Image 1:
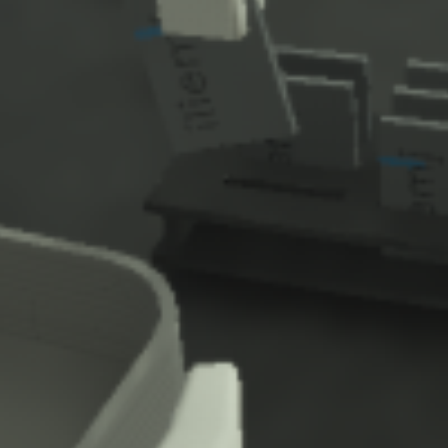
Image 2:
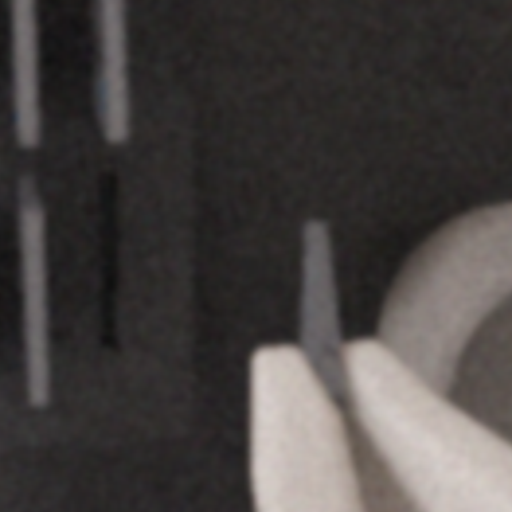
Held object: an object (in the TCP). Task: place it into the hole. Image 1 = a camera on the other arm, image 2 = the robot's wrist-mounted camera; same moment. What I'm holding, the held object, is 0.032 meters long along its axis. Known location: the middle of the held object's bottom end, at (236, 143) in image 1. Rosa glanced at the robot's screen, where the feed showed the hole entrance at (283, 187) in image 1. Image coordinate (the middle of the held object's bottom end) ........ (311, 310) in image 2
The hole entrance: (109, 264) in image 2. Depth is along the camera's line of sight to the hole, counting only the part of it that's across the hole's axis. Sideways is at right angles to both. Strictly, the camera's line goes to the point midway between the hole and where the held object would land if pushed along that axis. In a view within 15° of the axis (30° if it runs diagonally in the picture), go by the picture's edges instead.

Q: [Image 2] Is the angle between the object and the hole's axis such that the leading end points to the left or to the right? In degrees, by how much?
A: right, 15°
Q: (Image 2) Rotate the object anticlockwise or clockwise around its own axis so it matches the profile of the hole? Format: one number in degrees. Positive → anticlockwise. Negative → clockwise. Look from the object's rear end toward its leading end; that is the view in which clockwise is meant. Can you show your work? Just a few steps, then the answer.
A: Across its leading end, its midline runs from (303, 310) to (320, 310)
Matched to the hole, that would run from (303, 310) to (320, 310)
So it's rolled about 0°
=> 0
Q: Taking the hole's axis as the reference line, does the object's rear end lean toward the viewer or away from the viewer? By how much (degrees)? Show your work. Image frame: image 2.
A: Leading end at (311, 310)
10 mm back along its center line: (316, 360)
If it were straight, that would be at (330, 336)
The difference has a component of 15.8 px away from the viewer
At about 8.21 px/mm, that's 15.8 / 8.21 = 1.9 mm
Its rear end leans asin(1.9 / 10) = 11° that way, so its leading end points toward the viewer
=> away, 11°
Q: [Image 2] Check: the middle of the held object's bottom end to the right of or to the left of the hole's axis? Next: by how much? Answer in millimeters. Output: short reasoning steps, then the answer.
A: Leading end at (311, 310), hole at (109, 264)
Gap along the axis ≈ 24.7 mm
Pushed straight in, it lands at (272, 255)
Its miss has a component of 149.0 px to the right
Scale that way ≈ 7.59 px/mm
Offset = 149.0 / 7.59 = 19.6 mm
=> right, 19.6 mm
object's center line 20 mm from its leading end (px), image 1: (202, 39)
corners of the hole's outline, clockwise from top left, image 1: (228, 176), (345, 192), (341, 199), (223, 183)
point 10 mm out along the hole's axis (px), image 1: (280, 145)
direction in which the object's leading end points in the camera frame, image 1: [0.30, 0.92, 0.24]
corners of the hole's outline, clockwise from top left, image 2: (96, 173), (117, 172), (121, 351), (102, 352)
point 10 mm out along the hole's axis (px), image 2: (116, 285)
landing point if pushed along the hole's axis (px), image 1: (246, 253)
